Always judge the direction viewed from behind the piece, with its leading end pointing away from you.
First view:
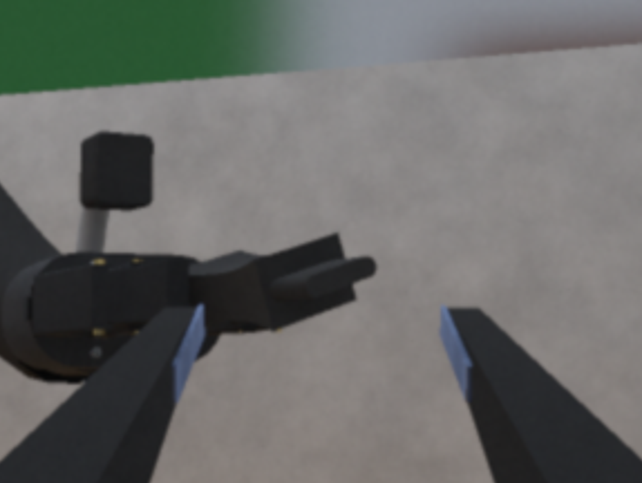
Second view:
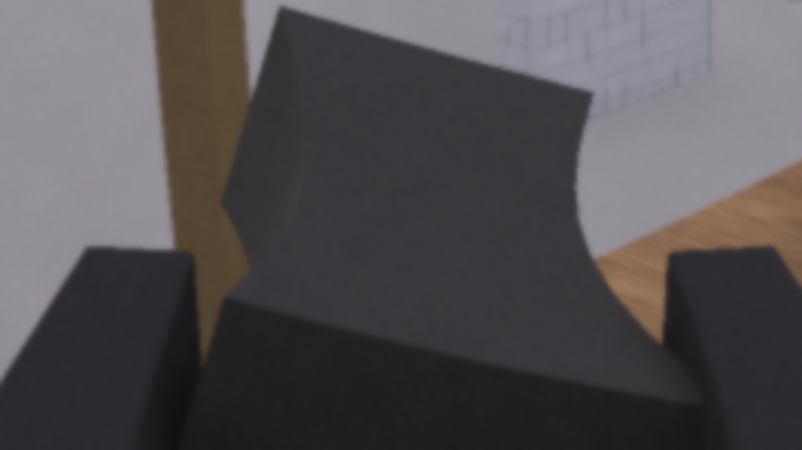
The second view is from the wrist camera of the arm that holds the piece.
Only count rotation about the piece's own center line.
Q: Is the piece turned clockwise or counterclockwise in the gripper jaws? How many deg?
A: Clockwise, 17°

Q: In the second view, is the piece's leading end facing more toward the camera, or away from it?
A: Away
